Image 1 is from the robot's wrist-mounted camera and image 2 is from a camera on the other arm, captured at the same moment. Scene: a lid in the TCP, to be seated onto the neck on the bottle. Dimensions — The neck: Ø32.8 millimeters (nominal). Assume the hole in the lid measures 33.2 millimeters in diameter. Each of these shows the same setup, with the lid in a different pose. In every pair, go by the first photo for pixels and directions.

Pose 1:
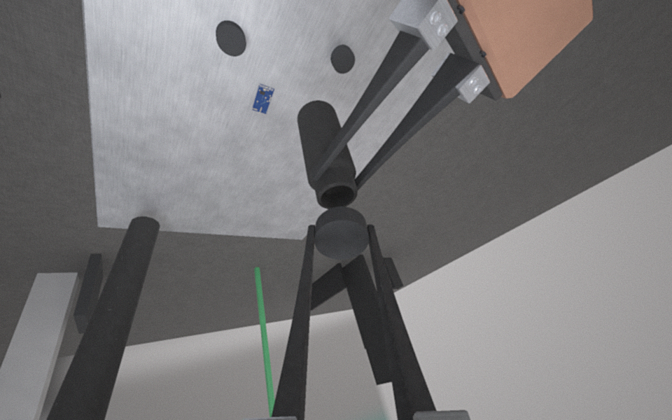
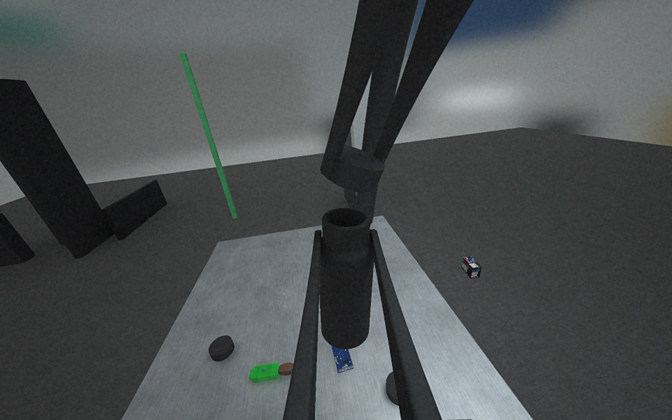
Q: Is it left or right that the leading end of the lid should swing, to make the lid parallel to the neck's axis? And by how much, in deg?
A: Left, 7°

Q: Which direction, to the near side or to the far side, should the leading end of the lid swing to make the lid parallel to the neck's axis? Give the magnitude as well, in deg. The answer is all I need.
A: Near side, 18°

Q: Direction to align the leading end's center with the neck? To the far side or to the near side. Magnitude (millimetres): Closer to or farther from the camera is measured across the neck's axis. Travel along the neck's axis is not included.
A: Near side, 0.4 mm
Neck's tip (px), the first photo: (337, 197)
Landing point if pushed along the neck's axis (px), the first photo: (333, 198)
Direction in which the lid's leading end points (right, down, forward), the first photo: [-0.04, -0.61, 0.79]

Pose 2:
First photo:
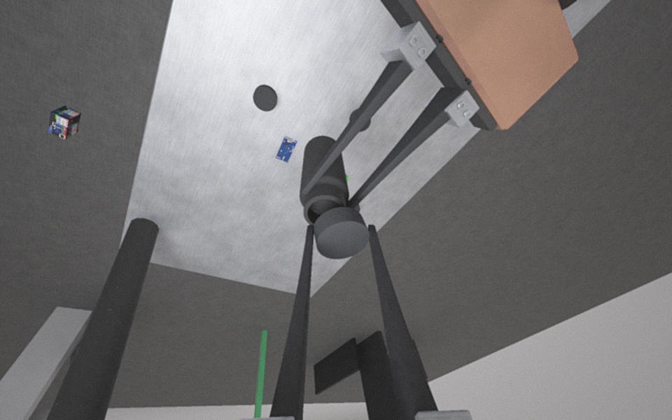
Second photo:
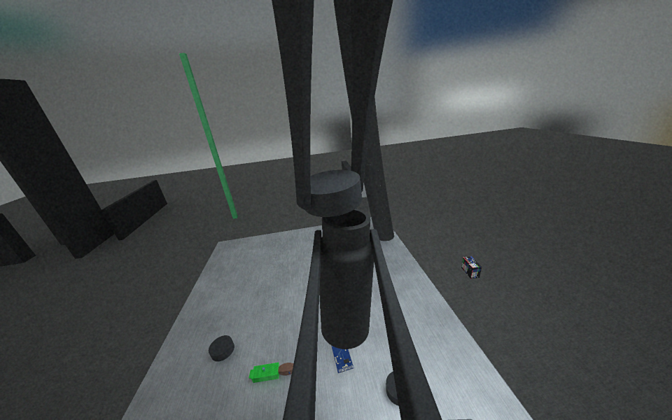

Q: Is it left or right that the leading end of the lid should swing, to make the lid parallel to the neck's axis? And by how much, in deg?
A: Right, 8°

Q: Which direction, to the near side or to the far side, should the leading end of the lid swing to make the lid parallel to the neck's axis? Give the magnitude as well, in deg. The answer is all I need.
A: Far side, 3°

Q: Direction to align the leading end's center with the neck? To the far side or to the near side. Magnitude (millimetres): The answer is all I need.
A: Near side, 2.6 mm
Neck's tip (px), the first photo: (325, 213)
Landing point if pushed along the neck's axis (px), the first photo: (337, 215)
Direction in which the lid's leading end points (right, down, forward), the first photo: [-0.21, -0.64, 0.74]

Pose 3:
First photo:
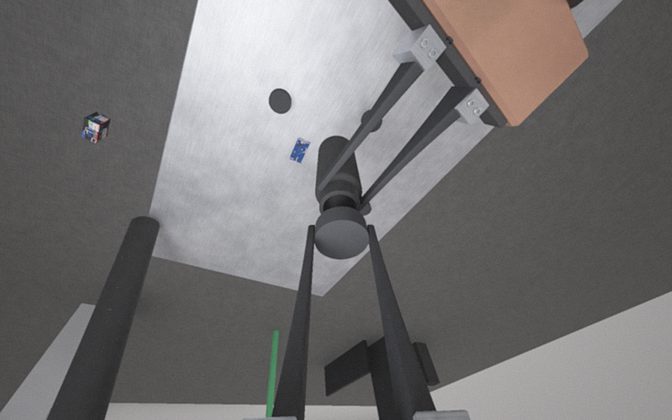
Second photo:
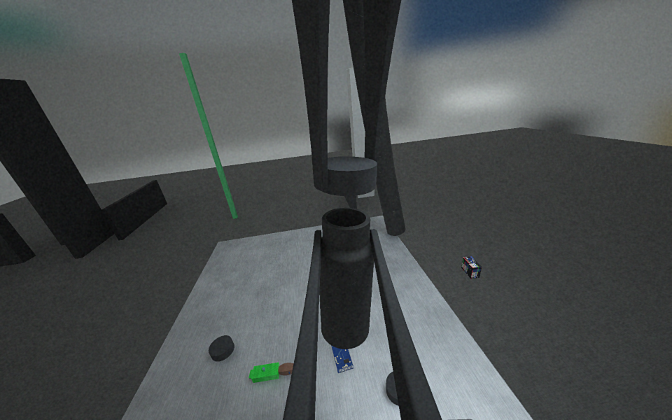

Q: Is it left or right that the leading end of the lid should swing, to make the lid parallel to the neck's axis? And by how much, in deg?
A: 0°

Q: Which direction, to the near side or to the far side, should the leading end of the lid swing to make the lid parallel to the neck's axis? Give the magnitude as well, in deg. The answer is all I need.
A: 0°

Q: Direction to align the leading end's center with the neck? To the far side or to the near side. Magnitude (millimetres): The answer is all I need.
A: 0.0 mm
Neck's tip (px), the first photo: (339, 208)
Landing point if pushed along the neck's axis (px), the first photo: (339, 208)
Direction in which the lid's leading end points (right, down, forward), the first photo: [-0.04, -0.61, 0.79]

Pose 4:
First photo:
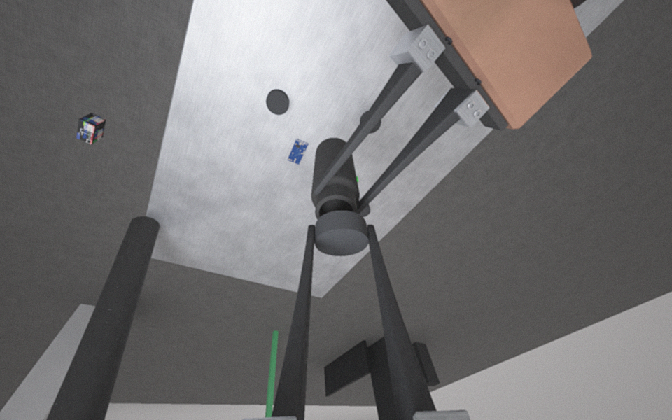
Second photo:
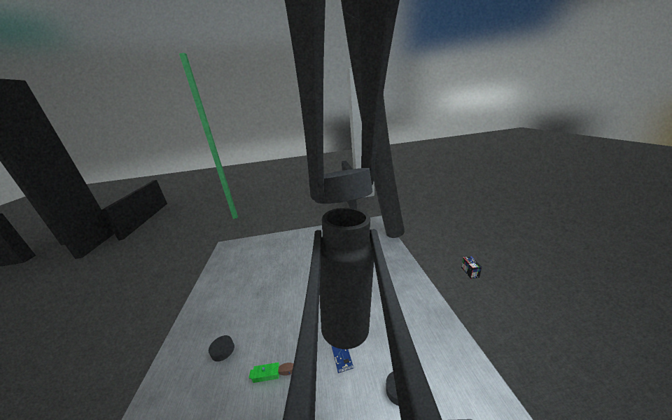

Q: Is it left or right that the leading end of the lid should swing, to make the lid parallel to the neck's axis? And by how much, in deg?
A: Left, 1°

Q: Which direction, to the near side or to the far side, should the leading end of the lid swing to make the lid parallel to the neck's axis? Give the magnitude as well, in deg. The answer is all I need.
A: Far side, 15°

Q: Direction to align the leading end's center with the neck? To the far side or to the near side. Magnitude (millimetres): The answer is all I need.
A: Far side, 0.6 mm
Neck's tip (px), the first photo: (336, 213)
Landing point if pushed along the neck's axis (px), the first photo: (340, 212)
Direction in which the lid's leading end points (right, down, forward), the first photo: [-0.03, -0.79, 0.61]

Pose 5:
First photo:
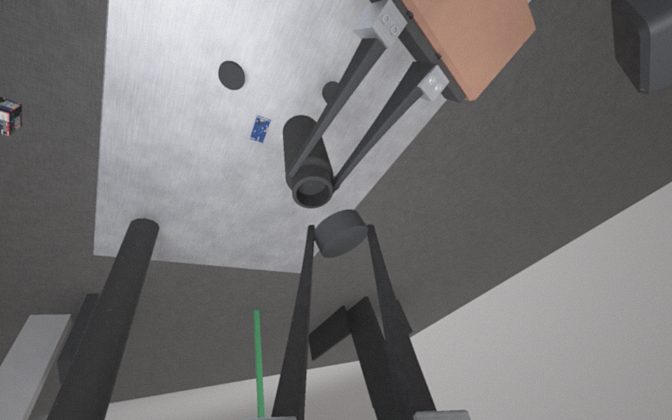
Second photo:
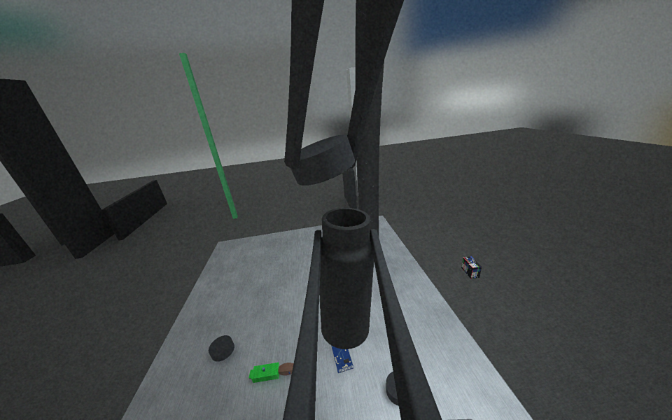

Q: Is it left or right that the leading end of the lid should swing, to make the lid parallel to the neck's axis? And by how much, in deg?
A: Right, 15°

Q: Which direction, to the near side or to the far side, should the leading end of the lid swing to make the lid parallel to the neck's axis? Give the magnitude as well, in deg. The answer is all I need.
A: Far side, 14°

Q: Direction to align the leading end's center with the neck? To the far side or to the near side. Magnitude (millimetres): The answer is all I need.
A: Near side, 6.4 mm
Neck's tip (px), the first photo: (313, 193)
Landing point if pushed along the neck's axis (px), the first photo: (328, 196)
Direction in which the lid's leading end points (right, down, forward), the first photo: [-0.45, -0.75, 0.48]
